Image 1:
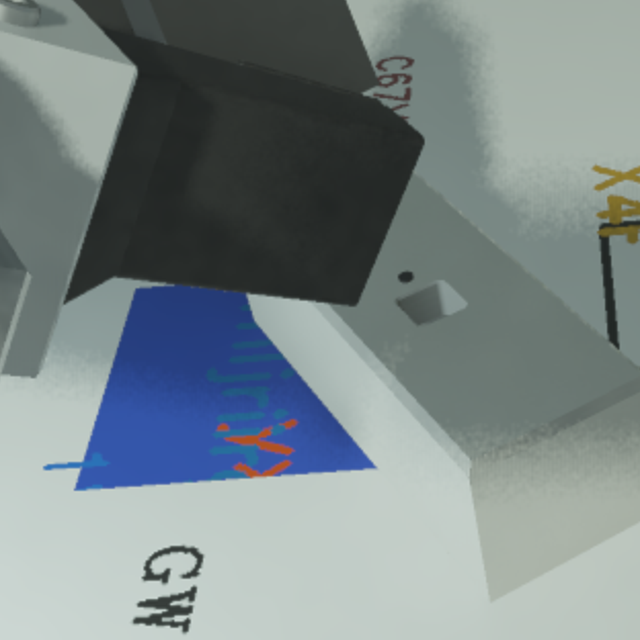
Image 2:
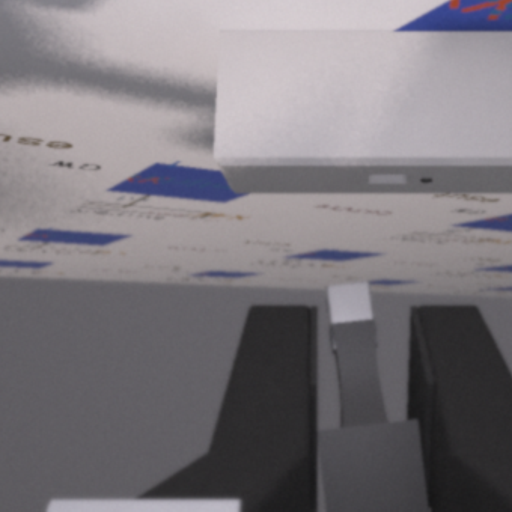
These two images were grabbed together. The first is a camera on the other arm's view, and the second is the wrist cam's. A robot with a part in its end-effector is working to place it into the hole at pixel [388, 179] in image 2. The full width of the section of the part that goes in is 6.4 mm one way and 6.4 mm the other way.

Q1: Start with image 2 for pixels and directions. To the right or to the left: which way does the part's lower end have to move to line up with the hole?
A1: right
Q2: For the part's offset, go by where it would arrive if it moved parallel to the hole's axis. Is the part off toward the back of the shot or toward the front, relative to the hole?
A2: Toward the front
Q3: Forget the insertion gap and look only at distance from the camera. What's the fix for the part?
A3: Move it away from the camera.
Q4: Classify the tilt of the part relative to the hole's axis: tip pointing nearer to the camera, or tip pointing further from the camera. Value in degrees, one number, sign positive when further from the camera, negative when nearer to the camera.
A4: 6
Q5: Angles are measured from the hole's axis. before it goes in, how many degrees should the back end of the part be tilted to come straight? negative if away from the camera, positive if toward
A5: -6°
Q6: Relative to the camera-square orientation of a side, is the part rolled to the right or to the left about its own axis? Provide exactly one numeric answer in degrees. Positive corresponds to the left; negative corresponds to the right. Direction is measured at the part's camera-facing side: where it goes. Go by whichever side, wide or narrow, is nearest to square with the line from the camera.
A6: -3
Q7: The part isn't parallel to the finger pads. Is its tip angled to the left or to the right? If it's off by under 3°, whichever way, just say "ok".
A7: left
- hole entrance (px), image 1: (430, 302)
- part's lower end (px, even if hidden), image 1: (333, 252)
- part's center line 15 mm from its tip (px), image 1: (285, 133)
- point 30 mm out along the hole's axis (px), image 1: (393, 89)
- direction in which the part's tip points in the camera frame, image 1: [0.23, 0.71, 0.66]
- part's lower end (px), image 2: (347, 287)
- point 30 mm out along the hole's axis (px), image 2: (395, 367)
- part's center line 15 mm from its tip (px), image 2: (360, 400)
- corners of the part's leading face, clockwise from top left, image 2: (325, 285), (370, 281), (367, 289), (325, 293)
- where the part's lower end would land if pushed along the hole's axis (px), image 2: (345, 160)
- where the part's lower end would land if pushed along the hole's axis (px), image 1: (362, 381)
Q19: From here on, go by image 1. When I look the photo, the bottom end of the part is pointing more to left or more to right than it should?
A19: right
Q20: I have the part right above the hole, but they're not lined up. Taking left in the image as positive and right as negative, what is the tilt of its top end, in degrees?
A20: 8°
